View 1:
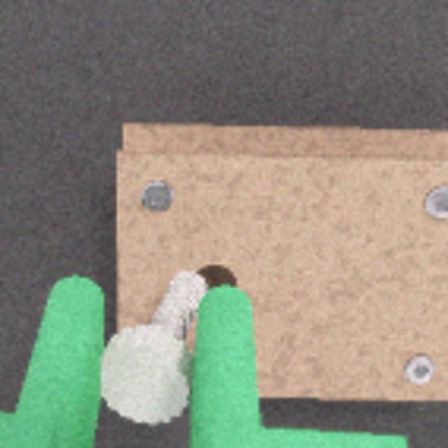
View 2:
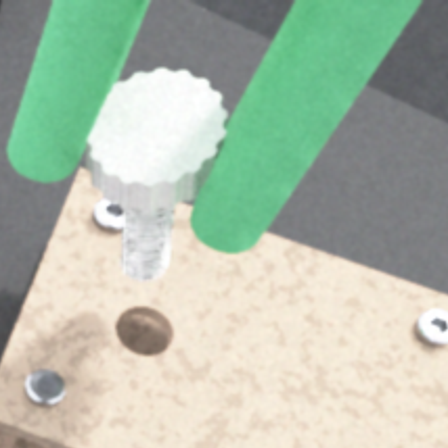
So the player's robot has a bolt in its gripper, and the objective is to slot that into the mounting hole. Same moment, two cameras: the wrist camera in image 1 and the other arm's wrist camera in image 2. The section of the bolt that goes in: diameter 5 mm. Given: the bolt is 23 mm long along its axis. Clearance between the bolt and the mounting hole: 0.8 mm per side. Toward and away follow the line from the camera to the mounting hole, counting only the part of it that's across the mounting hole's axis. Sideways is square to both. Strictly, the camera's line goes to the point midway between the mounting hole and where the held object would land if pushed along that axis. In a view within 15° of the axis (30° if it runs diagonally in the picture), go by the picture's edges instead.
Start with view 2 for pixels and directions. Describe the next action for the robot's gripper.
Swing the bolt's back end 12 degrees to the right and 12 degrees away from the viewer, pivoting on its tip. Shift the bolt 4 mm to the right and 2 mm toward the viewer. Then guide it straight in.
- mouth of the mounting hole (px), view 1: (214, 286)
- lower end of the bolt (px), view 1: (189, 286)
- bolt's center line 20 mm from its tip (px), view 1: (147, 373)
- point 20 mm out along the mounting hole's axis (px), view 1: (214, 348)
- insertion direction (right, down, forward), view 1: [0.02, -0.51, 0.86]
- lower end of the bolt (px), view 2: (144, 262)
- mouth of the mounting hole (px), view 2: (144, 330)
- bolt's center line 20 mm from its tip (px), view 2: (154, 144)
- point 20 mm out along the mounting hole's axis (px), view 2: (215, 213)
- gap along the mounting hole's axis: 7 mm
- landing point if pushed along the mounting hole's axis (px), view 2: (123, 300)
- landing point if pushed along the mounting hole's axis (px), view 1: (190, 266)
